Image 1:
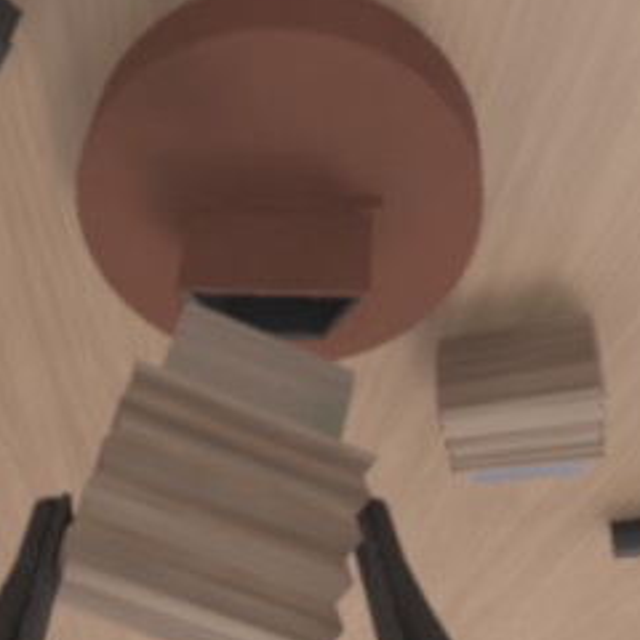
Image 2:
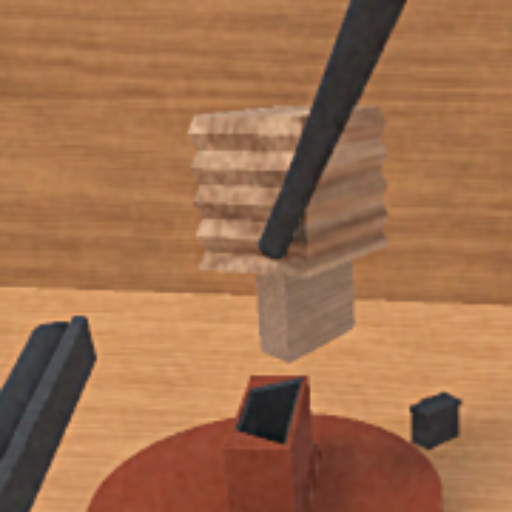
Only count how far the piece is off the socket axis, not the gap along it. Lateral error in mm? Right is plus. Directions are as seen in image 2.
10 mm
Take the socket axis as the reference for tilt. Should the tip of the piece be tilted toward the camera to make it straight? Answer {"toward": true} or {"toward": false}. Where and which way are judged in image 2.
{"toward": false}
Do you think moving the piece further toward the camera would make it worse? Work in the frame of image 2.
Yes
